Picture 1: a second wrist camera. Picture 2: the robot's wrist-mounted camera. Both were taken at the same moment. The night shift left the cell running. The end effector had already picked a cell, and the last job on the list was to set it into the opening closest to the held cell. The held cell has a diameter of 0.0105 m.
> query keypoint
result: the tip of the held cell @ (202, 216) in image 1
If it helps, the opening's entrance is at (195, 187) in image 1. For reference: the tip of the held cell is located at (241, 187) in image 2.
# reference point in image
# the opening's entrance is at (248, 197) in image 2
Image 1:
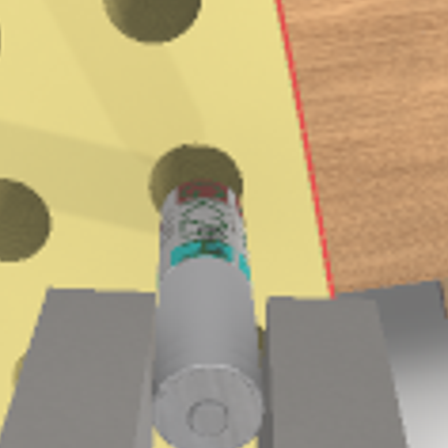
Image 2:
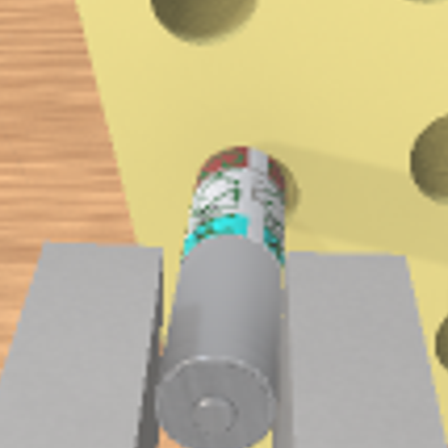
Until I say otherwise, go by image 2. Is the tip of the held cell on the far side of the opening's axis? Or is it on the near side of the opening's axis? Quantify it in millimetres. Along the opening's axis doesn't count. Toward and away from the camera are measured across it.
Near side, 2.8 mm
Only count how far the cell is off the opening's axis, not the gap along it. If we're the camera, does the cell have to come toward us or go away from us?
away from us
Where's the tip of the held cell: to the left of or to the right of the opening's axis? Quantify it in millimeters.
Left, 0.8 mm
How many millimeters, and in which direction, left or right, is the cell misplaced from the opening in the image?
0.8 mm, left
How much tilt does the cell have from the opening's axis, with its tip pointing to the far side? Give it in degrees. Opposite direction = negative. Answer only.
0
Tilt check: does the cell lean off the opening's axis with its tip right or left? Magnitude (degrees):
Right, 2°
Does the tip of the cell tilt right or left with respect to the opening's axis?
Right
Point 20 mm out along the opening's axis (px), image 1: (190, 256)
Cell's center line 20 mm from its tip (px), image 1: (204, 291)
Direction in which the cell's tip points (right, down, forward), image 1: [0.09, -0.36, 0.93]
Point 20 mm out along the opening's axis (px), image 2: (247, 281)
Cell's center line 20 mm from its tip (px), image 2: (231, 271)
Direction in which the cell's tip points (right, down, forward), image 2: [0.18, -0.36, 0.92]
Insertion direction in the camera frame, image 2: [0.13, -0.36, 0.92]
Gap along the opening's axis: 2.9 mm
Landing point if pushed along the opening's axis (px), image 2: (241, 176)
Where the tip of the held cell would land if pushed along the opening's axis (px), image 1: (202, 207)
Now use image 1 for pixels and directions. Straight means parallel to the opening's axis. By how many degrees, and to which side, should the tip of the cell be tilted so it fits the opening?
2° to the right
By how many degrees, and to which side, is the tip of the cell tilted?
2° to the left
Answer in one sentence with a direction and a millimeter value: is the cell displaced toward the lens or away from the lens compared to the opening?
It is displaced 2.7 mm away from the lens.
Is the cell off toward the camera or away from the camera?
away from the camera
